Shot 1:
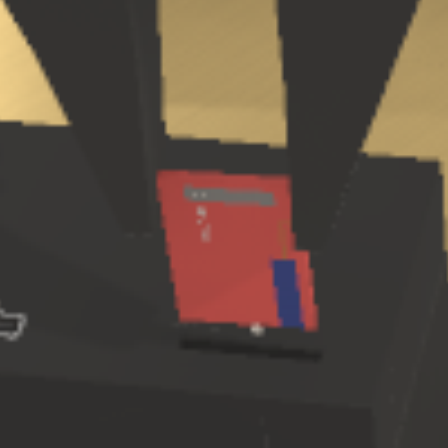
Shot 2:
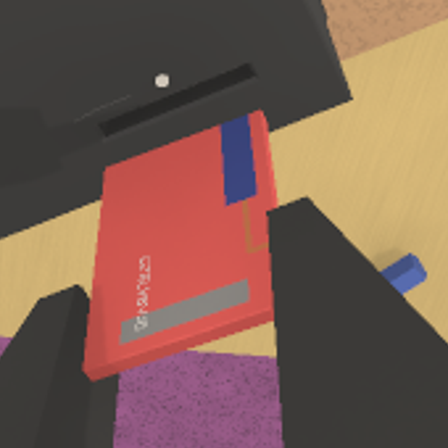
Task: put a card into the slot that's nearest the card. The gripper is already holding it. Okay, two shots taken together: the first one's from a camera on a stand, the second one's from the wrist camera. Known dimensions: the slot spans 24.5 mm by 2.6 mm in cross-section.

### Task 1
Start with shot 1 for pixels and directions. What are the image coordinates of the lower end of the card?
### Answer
(248, 321)
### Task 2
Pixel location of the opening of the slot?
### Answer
(251, 348)
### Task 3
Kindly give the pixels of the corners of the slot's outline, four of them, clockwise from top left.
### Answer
(184, 336), (321, 349), (318, 359), (181, 346)
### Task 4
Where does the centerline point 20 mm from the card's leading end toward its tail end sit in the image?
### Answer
(235, 232)
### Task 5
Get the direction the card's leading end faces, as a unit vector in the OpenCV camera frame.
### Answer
[0.01, 0.70, 0.71]
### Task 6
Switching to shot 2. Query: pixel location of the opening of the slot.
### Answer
(175, 103)
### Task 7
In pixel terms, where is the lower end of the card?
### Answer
(184, 143)
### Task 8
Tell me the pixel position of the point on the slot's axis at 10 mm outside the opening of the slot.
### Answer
(178, 148)
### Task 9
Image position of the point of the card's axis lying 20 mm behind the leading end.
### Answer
(185, 255)
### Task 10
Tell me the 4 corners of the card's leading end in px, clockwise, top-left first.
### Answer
(105, 167), (260, 108), (266, 119), (112, 177)
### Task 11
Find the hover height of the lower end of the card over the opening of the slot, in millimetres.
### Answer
7.7
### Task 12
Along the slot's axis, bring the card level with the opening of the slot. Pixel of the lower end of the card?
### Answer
(182, 109)
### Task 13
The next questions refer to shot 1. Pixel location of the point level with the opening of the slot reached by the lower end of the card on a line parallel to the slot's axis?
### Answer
(251, 353)
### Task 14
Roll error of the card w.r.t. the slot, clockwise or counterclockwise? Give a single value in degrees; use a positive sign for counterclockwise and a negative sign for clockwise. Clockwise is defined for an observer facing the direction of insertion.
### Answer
0
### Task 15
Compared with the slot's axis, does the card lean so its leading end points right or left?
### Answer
right
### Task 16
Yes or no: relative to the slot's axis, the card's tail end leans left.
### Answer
yes
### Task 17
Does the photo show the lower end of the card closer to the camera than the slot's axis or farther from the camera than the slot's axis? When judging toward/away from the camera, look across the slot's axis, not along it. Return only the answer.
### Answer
closer
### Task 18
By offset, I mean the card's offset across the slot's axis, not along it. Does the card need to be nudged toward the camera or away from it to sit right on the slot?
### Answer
Away from it
